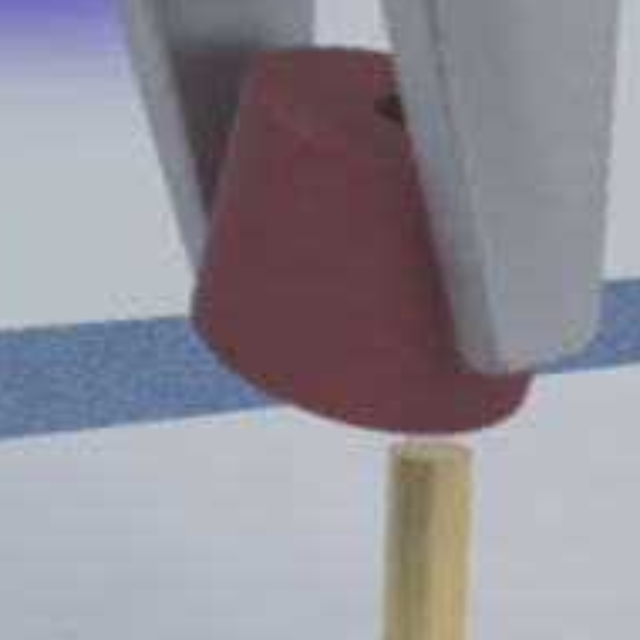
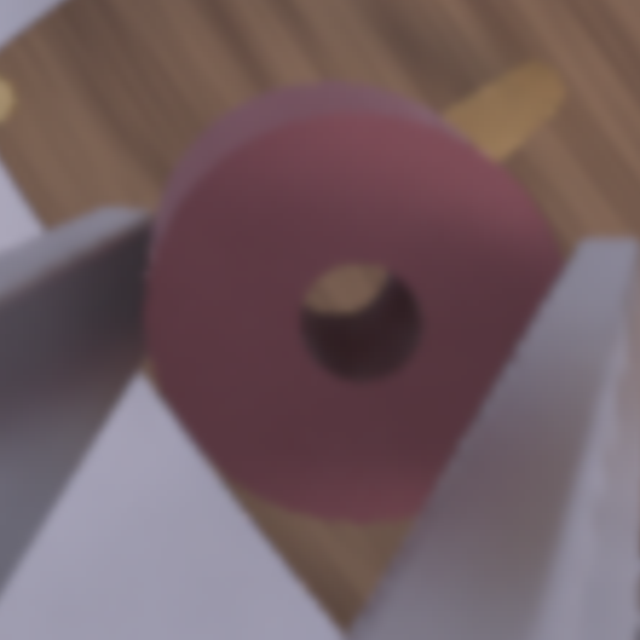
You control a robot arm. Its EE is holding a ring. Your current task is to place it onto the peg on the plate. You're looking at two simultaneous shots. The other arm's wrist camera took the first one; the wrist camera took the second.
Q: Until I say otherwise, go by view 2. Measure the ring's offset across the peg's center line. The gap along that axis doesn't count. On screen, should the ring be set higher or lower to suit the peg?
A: higher
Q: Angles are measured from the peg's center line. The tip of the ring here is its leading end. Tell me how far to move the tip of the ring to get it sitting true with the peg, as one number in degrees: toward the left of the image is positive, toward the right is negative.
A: -20°
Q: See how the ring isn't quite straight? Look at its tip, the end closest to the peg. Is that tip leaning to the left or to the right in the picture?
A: Left
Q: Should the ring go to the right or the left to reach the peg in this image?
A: The right
